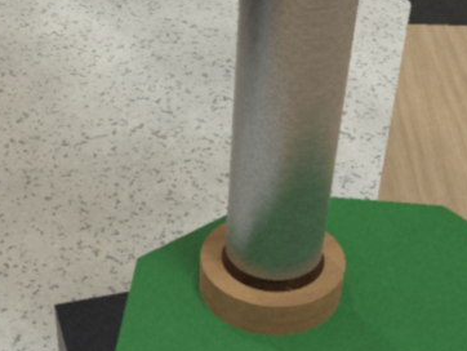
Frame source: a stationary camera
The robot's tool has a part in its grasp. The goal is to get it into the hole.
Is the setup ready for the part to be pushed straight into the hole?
Yes. It's lined up and straight, so slide it straight in.

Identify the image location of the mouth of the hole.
(272, 257)

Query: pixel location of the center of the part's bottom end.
(273, 247)

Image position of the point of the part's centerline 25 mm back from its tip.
(283, 146)

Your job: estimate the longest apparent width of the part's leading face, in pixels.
97 px

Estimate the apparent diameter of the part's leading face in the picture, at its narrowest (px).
61 px

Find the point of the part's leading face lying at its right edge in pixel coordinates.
(322, 252)

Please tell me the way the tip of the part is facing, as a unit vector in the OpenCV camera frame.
[-0.01, 0.73, 0.68]

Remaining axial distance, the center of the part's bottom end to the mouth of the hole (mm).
2.7 mm

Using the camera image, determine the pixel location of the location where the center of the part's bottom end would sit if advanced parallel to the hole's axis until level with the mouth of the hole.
(272, 257)
